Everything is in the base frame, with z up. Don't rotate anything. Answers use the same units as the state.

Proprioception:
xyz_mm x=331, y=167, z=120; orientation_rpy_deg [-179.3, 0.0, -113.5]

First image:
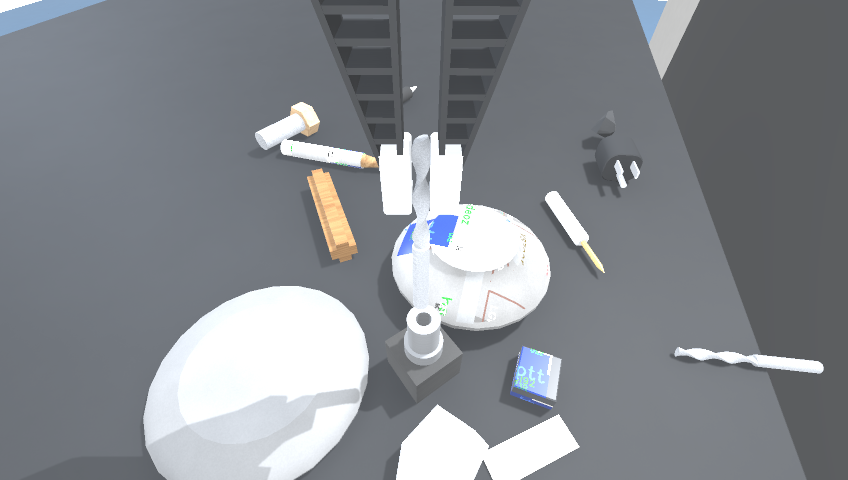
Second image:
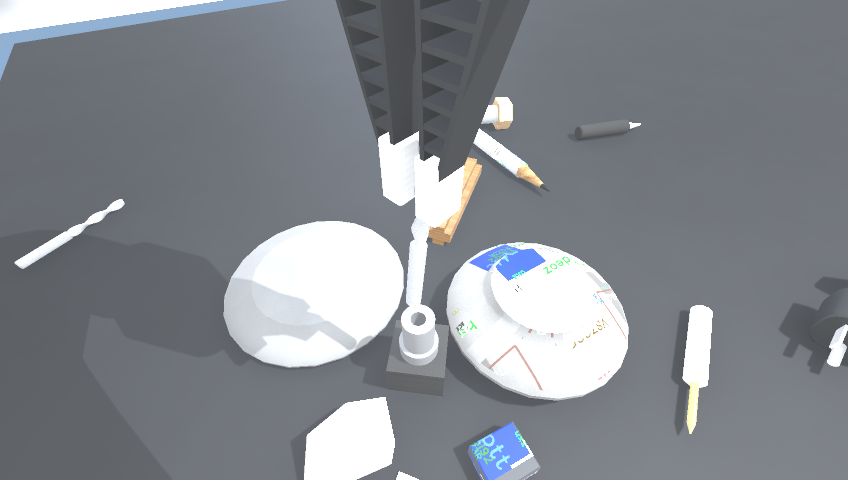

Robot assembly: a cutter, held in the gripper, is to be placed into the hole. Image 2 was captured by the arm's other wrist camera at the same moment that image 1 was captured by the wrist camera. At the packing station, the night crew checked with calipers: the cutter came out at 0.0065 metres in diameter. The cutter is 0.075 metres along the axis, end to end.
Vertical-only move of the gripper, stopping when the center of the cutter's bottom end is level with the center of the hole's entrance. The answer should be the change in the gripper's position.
x=0, y=0, z=-14
